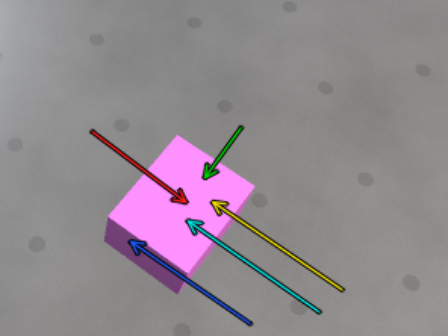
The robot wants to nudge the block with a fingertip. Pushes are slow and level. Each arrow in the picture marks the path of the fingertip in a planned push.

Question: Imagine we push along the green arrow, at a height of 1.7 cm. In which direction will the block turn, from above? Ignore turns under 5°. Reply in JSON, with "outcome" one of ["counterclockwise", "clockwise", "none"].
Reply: {"outcome": "none"}

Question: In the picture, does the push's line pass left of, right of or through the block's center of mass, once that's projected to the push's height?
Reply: Through it

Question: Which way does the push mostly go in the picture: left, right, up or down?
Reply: down

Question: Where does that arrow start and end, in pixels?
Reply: From (241, 127) to (204, 177)
